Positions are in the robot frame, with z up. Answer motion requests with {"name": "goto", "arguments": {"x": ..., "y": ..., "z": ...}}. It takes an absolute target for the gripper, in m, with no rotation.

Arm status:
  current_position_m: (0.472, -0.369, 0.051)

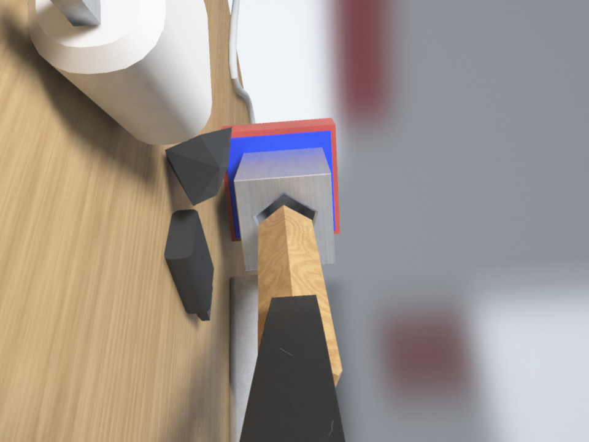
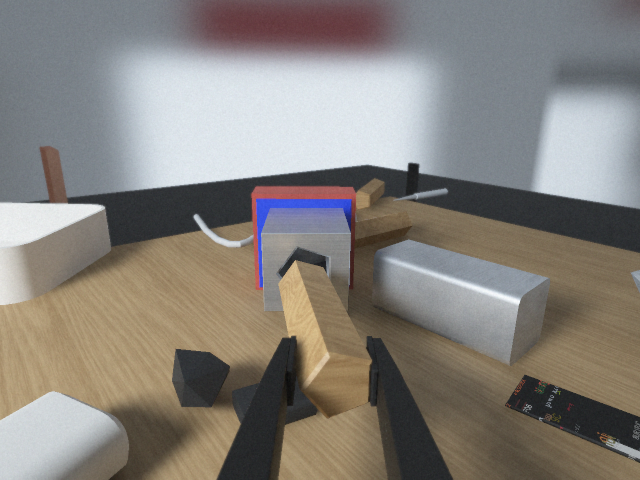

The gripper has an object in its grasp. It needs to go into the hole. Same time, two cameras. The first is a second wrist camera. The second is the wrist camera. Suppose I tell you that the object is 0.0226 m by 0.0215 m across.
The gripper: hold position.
{"name": "goto", "arguments": {"x": 0.472, "y": -0.369, "z": 0.051}}
